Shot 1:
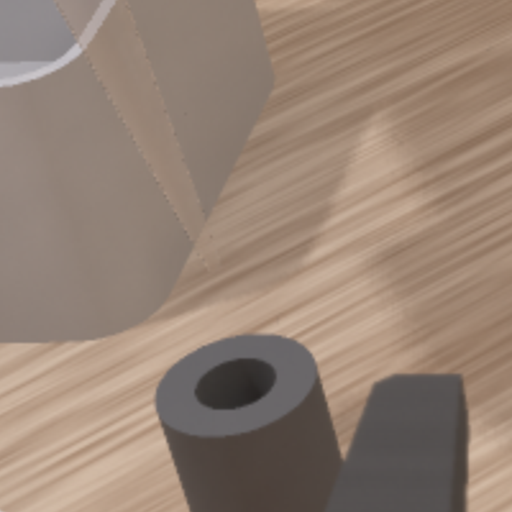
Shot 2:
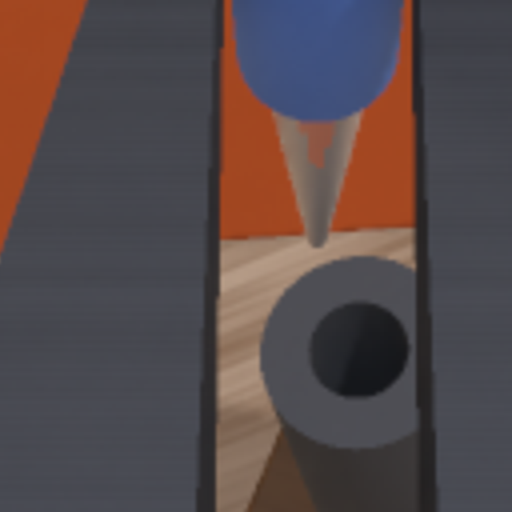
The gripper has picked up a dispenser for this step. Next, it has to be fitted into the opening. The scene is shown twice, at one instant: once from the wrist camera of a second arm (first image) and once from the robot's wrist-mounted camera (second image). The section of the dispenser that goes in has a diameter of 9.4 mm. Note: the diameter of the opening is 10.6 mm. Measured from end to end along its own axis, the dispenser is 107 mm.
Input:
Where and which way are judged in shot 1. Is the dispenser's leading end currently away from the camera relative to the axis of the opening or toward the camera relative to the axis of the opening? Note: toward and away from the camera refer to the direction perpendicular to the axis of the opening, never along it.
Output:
toward
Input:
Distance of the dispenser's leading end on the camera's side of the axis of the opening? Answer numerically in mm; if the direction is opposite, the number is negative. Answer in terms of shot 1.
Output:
3
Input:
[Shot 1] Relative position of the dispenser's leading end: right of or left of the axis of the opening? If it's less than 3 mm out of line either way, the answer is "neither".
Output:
neither
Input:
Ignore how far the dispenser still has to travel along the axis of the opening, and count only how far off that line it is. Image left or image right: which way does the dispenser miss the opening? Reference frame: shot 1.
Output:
Image right
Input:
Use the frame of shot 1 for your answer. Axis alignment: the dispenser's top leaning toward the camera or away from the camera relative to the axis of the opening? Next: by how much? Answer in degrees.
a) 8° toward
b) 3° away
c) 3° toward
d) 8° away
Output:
d
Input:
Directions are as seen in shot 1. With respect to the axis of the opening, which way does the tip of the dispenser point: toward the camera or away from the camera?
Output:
toward
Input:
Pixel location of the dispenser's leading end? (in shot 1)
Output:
(215, 267)
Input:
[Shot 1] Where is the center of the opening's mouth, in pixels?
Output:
(235, 383)
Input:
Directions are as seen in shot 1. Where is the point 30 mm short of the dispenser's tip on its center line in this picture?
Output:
(115, 53)
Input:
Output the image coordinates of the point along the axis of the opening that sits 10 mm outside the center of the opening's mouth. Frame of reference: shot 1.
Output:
(216, 321)
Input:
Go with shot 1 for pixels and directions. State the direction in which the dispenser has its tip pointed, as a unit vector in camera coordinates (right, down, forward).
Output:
[0.29, 0.81, 0.52]
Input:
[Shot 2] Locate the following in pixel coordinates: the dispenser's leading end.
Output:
(317, 239)
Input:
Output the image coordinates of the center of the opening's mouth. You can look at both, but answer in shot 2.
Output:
(358, 349)
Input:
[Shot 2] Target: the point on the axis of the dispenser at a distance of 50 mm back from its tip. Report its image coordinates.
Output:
(317, 46)
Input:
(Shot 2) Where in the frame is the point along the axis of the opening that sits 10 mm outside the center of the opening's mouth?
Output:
(347, 311)
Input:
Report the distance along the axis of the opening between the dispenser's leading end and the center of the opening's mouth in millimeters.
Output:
20 mm
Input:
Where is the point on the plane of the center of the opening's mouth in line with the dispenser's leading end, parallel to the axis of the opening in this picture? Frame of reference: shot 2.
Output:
(342, 320)
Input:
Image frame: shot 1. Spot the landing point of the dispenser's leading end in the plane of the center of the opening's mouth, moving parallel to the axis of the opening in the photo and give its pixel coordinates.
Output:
(253, 394)
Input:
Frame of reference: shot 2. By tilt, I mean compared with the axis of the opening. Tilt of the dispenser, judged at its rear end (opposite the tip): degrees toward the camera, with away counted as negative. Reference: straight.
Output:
10°
